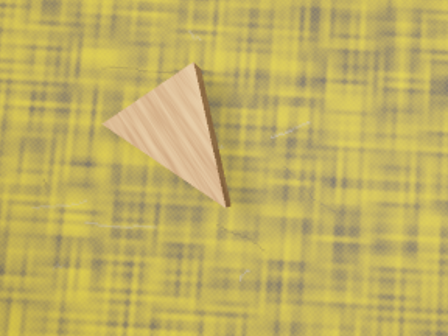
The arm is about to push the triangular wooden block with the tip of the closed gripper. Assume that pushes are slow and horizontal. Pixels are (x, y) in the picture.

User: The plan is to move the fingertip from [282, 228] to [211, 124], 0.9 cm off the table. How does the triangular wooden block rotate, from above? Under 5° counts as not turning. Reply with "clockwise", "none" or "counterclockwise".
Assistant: none
